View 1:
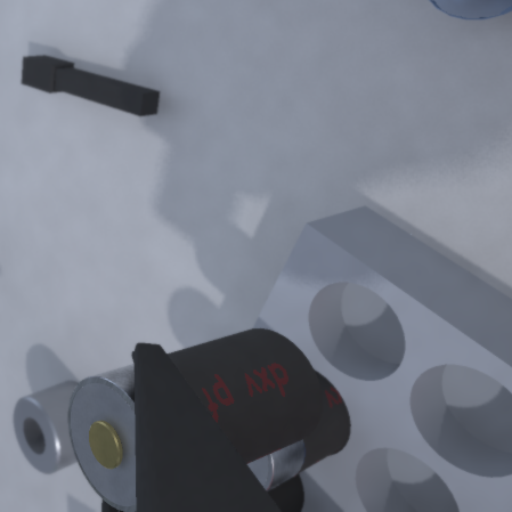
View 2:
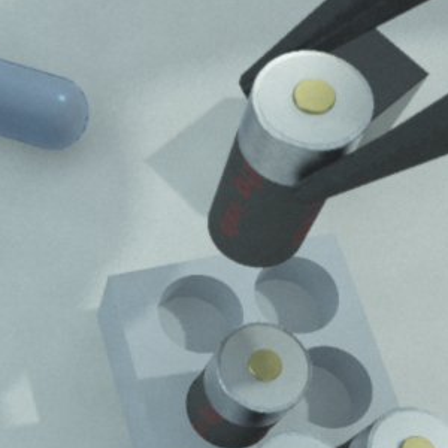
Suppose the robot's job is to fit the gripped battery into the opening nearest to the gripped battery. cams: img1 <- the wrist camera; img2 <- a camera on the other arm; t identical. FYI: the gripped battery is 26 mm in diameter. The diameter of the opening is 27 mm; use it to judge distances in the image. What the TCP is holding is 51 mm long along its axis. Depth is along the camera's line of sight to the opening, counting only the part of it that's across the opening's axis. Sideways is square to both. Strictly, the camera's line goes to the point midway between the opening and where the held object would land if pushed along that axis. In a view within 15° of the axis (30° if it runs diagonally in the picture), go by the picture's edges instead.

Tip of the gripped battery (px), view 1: [271, 384]
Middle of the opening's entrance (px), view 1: [354, 331]
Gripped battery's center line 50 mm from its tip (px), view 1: [107, 443]
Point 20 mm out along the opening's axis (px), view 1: [309, 351]
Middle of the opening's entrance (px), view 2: [200, 313]
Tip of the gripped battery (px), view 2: [255, 225]
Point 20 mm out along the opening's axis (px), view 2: [217, 284]
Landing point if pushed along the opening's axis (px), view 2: [213, 299]
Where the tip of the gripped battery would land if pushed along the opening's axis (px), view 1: [378, 334]
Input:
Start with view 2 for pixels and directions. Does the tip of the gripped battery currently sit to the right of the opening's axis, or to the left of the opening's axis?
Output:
Right
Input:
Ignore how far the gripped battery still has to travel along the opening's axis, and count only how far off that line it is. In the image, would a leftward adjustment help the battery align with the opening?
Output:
Yes
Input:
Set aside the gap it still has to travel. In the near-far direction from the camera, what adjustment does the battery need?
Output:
Move it nearer the camera.
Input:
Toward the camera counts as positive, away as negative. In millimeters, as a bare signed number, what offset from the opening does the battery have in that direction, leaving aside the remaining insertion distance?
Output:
-7
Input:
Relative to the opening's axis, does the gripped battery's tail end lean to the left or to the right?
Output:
Left
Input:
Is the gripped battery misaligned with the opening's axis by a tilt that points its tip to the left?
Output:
No
